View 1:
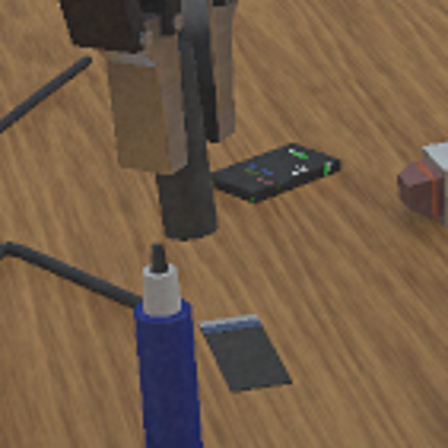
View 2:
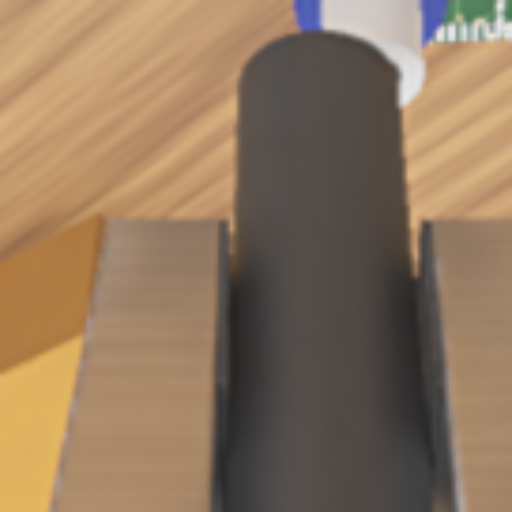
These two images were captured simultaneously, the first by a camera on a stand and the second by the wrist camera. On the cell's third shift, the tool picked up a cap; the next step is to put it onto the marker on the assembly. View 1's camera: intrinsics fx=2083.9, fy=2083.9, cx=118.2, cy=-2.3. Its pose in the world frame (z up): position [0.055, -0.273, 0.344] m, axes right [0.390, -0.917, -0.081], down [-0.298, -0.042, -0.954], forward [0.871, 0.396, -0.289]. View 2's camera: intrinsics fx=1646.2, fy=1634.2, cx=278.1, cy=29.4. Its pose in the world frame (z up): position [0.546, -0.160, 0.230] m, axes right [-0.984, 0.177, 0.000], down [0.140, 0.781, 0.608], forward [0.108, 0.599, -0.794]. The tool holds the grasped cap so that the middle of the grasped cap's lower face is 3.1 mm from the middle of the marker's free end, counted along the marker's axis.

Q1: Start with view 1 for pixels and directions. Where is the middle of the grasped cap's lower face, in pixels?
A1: (191, 230)

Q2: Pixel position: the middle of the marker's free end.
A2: (157, 244)

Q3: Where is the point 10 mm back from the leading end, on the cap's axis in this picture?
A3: (186, 197)

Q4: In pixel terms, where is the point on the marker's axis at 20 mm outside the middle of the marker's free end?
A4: (152, 179)

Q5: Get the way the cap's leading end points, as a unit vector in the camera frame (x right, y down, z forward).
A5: [0.15, 0.96, 0.25]

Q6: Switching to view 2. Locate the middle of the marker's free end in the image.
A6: (379, 127)

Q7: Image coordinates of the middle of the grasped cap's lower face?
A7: (318, 87)

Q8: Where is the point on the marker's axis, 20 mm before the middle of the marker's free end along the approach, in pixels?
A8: (390, 270)

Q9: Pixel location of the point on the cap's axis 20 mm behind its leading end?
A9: (322, 245)

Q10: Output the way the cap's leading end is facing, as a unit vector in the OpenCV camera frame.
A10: [0.00, -0.67, 0.74]

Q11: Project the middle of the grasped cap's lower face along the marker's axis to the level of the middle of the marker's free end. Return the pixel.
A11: (318, 67)

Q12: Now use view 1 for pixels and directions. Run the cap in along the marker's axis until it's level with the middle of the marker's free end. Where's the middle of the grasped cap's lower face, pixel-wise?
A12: (192, 240)

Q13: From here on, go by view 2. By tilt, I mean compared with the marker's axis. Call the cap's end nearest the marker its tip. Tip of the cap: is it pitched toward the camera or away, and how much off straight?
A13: Toward, 4°

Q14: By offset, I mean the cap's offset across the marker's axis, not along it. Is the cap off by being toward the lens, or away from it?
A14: Toward the lens, 8.1 mm.

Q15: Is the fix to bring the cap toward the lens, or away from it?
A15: Away from the lens, 8.1 mm.

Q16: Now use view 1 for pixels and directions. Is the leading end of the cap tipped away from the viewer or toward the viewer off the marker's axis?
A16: toward
